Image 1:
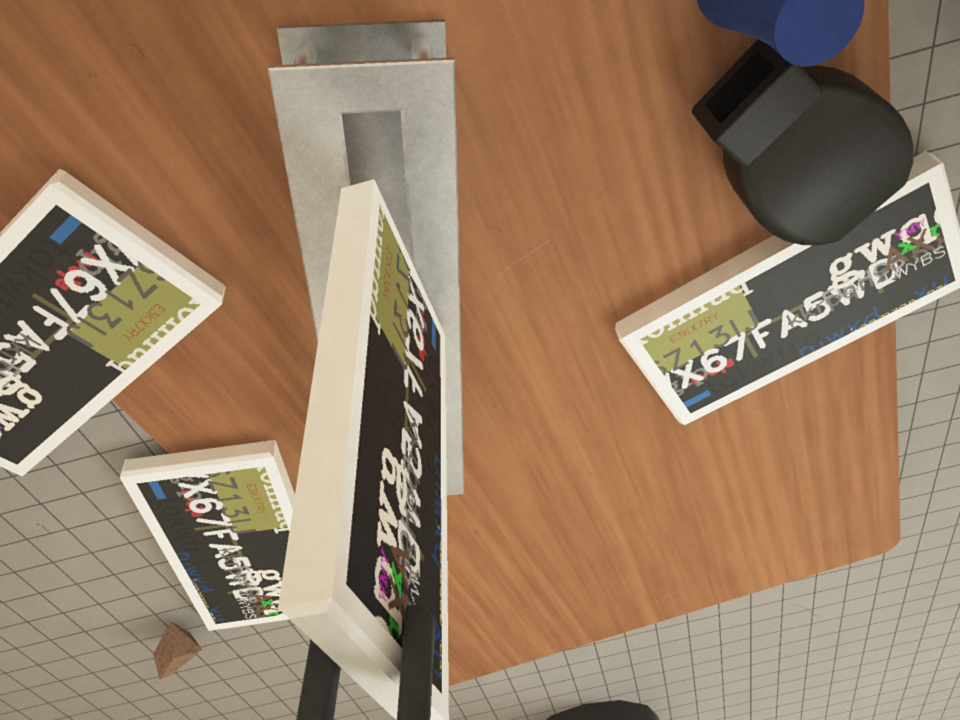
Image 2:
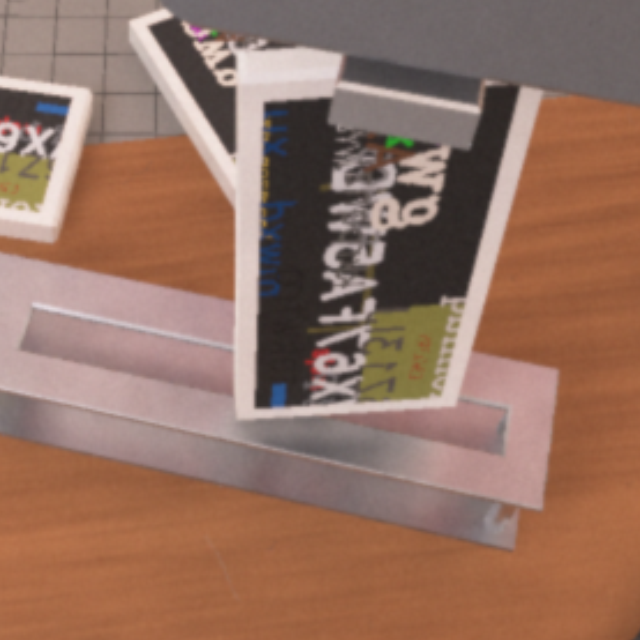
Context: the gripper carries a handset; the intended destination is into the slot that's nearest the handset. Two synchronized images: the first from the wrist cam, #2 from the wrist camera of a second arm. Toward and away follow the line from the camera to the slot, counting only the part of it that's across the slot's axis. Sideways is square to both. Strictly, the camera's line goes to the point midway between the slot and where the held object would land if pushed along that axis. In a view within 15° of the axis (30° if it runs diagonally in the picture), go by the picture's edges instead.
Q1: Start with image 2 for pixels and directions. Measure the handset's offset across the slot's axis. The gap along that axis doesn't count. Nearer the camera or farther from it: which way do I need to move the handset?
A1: Farther from it.
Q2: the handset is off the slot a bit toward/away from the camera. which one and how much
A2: toward, 4.0 mm
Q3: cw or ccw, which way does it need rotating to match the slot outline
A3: cw
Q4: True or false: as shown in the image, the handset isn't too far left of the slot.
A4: False
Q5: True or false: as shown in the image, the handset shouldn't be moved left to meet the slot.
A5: True
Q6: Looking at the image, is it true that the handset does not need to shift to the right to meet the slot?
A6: No
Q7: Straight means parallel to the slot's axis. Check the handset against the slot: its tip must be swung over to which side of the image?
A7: Left
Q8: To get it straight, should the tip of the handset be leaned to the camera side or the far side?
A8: Lean it 4° to the far side.
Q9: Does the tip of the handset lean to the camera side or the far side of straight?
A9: It leans to the camera side, by 4°.
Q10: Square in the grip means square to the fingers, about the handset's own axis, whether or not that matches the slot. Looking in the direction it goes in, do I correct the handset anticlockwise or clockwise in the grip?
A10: clockwise
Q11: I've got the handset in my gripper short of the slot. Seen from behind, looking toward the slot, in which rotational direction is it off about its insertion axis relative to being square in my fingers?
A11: Counter-clockwise
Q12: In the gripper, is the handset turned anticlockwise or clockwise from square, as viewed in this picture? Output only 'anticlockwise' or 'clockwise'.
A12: anticlockwise
